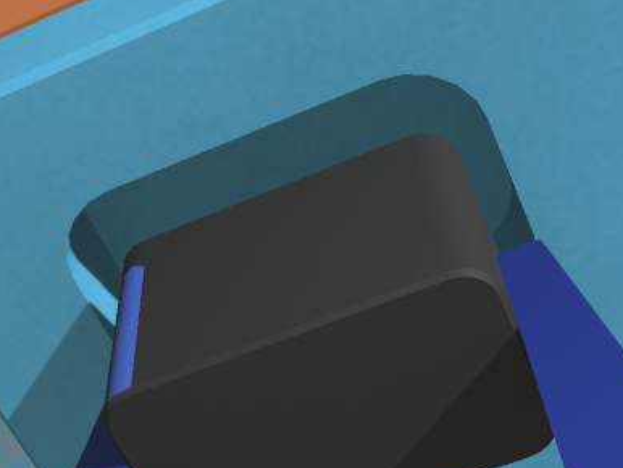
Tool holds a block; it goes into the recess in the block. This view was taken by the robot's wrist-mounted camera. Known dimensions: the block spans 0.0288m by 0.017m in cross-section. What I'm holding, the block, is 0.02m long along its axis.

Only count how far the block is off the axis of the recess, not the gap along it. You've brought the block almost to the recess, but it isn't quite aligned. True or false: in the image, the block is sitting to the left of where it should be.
False
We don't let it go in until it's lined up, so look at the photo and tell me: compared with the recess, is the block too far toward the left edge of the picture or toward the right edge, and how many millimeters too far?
Toward the right edge, 1.0 mm
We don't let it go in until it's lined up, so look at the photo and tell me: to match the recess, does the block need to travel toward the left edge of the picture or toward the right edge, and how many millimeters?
Toward the left edge, 1.0 mm
